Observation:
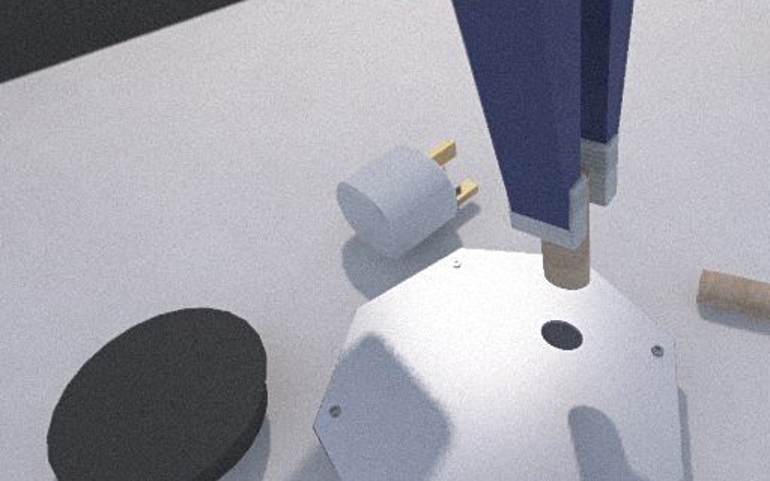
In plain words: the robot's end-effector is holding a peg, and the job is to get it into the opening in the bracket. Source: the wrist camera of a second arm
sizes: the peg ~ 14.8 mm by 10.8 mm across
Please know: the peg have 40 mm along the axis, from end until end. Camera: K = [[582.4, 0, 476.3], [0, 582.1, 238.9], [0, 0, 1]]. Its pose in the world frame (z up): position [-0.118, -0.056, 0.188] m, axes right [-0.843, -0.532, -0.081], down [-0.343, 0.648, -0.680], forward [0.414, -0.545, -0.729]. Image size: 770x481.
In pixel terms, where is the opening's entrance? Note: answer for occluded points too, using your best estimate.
(561, 334)

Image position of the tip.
(566, 275)

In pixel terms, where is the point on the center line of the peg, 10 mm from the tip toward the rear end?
(565, 252)

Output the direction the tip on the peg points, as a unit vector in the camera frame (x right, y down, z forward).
[0.14, 0.71, 0.69]

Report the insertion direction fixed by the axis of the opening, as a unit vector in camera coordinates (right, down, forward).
[0.08, 0.68, 0.73]

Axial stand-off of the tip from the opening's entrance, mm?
34.1 mm

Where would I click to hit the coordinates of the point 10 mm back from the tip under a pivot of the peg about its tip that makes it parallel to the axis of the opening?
(567, 253)

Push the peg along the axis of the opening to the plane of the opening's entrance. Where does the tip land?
(563, 337)

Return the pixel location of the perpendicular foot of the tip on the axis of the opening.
(564, 272)

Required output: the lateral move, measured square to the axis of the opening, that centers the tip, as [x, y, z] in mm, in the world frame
[1.1, -0.8, 0.0]

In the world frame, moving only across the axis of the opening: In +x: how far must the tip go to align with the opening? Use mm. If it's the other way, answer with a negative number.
1.1

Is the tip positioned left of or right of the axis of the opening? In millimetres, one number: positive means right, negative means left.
0.7

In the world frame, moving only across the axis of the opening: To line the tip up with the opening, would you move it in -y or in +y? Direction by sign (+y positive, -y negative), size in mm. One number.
-0.8

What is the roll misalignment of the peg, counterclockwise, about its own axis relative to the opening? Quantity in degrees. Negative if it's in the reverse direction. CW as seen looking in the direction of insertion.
-2

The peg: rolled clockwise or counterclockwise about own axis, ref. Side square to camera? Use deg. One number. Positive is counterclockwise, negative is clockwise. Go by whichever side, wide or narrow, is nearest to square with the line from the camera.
-30

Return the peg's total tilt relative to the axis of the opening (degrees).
5°
